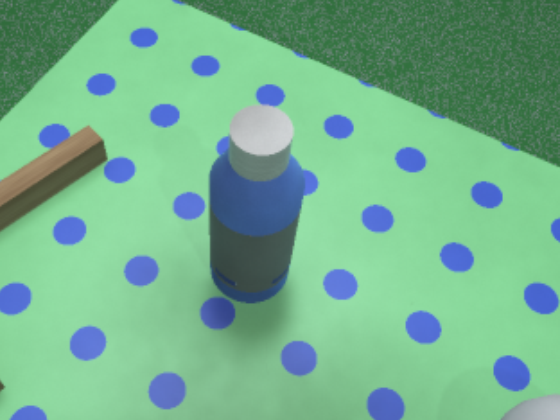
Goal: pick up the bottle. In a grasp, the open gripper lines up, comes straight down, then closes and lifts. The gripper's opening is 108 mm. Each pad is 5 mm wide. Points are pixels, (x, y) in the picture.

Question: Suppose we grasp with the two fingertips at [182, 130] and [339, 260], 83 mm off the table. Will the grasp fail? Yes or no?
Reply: No
